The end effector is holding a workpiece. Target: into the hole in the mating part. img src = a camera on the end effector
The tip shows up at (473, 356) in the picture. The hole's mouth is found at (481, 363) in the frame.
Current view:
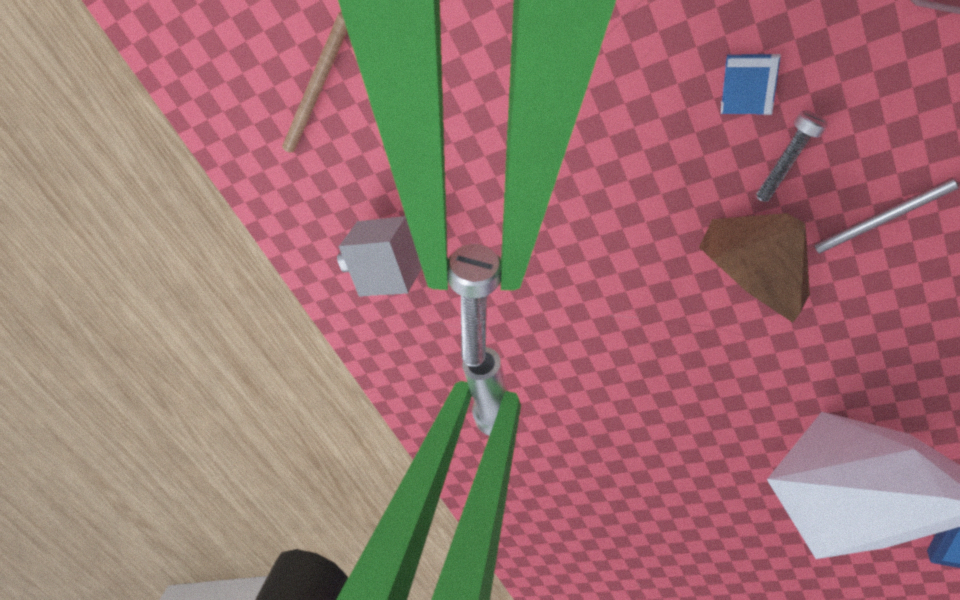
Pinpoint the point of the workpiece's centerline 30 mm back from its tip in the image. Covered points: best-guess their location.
(474, 283)
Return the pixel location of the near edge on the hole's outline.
(484, 374)
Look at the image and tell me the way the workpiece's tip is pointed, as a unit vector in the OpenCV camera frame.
[-0.01, 0.59, 0.81]
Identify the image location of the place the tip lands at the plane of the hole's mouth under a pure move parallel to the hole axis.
(475, 364)
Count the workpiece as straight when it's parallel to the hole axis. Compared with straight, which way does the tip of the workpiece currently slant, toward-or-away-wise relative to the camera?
Away from the camera
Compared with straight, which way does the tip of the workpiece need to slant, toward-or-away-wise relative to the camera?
Toward the camera
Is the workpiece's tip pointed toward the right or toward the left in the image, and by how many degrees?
Toward the left, 9.2°
